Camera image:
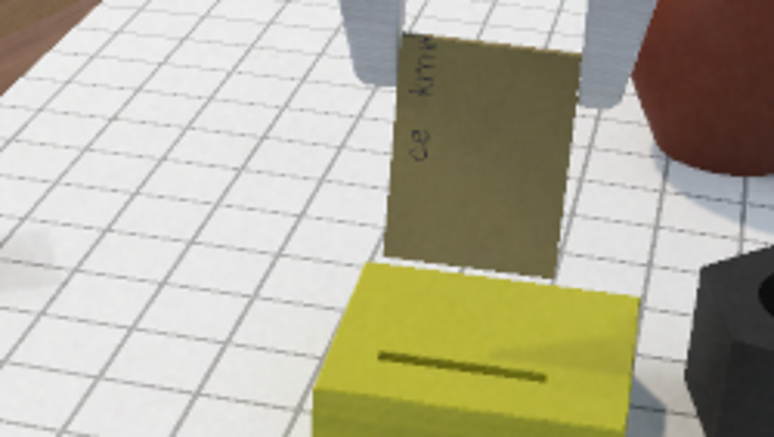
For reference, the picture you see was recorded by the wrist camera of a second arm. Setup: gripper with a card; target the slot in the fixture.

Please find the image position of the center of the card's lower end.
(469, 266)

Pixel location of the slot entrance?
(462, 366)

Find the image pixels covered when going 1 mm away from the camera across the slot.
3.6

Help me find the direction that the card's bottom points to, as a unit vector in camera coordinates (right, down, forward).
[-0.05, 0.90, 0.43]

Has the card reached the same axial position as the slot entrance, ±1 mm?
no

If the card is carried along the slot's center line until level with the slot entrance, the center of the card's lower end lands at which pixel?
(460, 373)

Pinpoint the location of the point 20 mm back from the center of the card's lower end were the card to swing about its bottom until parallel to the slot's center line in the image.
(479, 133)

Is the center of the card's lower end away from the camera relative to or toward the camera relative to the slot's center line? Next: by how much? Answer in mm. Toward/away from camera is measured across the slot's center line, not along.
toward, 2.0 mm

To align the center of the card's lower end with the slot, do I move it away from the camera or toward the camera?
away

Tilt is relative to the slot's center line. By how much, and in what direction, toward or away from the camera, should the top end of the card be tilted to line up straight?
5° toward the camera

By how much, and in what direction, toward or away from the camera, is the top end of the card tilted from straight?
5° away from the camera

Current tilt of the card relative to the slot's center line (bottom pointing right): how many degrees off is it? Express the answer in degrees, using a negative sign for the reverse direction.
-1
